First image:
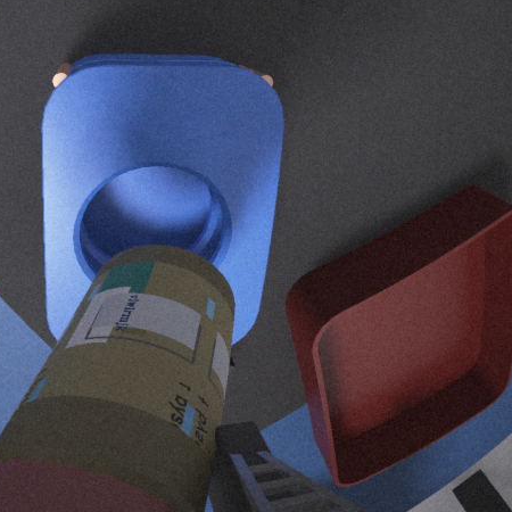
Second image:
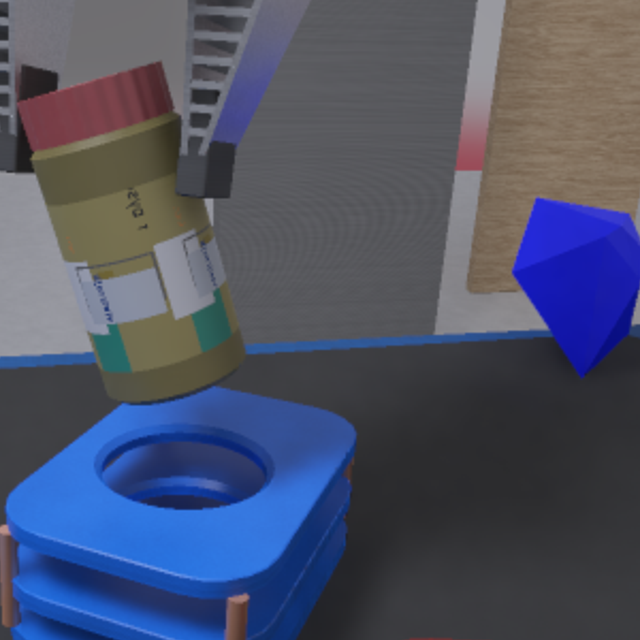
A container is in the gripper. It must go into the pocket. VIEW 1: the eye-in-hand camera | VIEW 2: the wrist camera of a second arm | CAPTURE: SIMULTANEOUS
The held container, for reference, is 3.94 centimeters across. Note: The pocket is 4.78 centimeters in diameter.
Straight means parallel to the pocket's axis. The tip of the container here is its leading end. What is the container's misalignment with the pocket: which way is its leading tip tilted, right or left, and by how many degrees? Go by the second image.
Right, 18 degrees
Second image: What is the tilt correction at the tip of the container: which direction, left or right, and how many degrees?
Left, 18°
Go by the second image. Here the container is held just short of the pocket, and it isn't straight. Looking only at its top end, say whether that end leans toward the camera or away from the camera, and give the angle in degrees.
Away from the camera, 4°
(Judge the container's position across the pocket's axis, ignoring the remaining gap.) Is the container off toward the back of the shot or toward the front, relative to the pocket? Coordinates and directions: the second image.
Toward the front
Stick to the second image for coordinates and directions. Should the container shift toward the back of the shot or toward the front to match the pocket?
Toward the back
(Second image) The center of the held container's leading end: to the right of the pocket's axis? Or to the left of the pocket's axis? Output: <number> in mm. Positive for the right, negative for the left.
-2
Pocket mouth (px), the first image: (153, 238)
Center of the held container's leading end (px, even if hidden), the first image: (163, 301)
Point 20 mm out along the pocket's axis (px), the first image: (161, 269)
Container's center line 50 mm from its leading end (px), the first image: (112, 444)
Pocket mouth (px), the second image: (184, 463)
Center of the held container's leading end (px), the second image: (178, 377)
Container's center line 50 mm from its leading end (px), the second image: (124, 199)
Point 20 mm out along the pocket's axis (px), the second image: (186, 399)
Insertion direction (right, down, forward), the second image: [-0.03, 0.93, 0.36]
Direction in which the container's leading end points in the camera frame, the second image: [0.27, 0.92, 0.29]
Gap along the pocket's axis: 29 mm
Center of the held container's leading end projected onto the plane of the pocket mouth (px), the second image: (175, 471)
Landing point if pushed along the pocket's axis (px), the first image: (152, 253)
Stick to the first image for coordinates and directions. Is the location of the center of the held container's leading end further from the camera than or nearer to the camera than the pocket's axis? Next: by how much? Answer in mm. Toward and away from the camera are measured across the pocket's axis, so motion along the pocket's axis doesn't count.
Further, 5 mm
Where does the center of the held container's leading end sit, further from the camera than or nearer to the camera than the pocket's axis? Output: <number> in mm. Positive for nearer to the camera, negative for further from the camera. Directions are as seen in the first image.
-5
